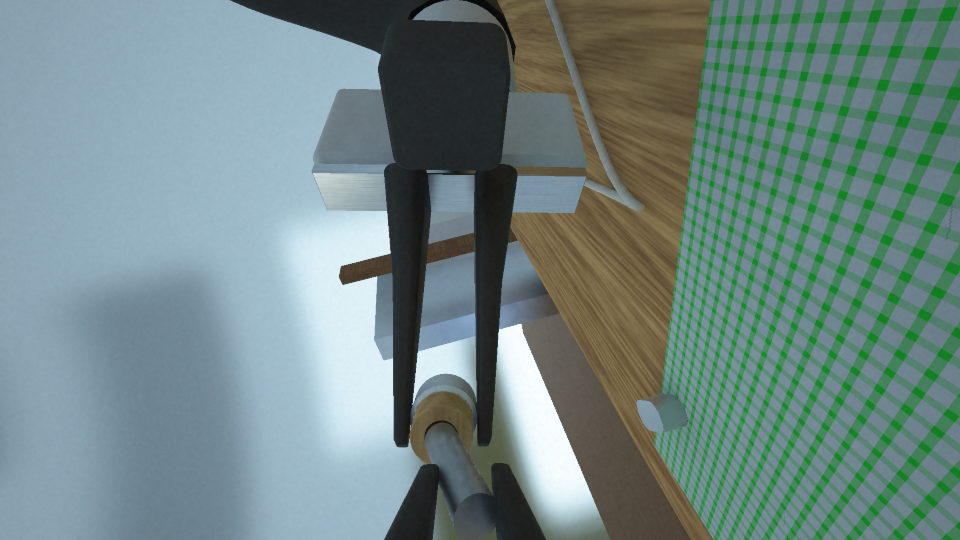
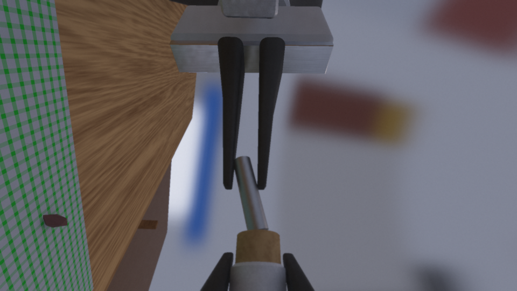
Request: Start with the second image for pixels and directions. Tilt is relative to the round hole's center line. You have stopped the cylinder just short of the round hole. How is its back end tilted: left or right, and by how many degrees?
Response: Left, 15°

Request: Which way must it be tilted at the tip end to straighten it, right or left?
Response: left

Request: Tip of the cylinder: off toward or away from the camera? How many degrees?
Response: Away, 3°
